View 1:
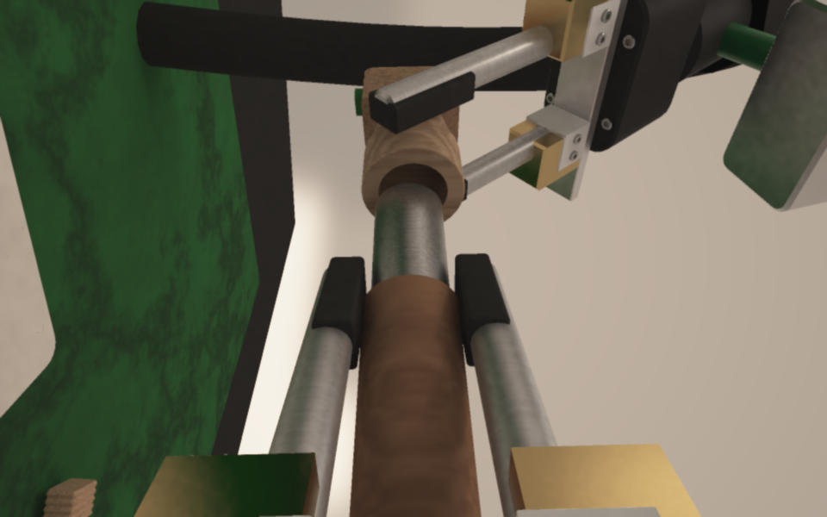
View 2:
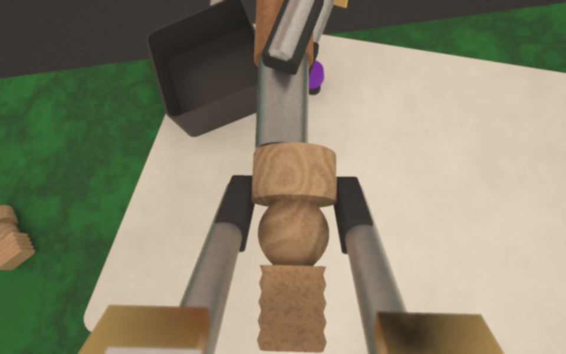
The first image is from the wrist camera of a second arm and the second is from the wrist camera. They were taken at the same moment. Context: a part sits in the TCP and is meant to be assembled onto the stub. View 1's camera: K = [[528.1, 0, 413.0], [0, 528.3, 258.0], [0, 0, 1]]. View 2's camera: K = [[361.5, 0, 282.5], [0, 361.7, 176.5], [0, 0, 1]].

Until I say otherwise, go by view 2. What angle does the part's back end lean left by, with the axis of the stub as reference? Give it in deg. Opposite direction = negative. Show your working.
Leading end at [294, 155]
50 mm back along its center line: [292, 293]
If it were straight, that would be at [292, 293]
The difference has a component of 0.2 px left
At about 2.88 px/mm, that's 0.2 / 2.88 = 0.1 mm
Its back end leans asin(0.1 / 50) = 0° that way
=> 0

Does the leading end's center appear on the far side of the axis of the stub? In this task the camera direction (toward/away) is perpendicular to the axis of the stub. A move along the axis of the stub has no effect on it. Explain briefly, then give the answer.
View 2: leading end at [294, 155], stub at [281, 150]
View 1: leading end at [413, 192], stub at [408, 210]
Let g be the gap along the axis, d the offset away from view 2's camera, and s the offset to the right in view 2
s ≈ 5.0 mm
In view 2 it looks 1.7 mm out along the axis: 0.95 g + 0.31 d - 0.01 s = 1.7
In view 1 it looks 1.5 mm across the axis (right is positive): -1.0 d - 0.03 s = 1.5
Solving: g = 2.4 mm, d = -1.6 mm
=> No
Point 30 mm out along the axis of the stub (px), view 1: [407, 155]
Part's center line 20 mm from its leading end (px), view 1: [412, 155]
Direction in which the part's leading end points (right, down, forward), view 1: [0.02, 0.70, -0.71]
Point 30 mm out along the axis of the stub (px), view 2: [279, 228]
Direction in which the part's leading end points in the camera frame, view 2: [0.02, -0.97, 0.24]
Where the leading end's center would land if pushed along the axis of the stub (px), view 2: [294, 149]
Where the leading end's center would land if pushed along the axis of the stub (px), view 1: [413, 197]
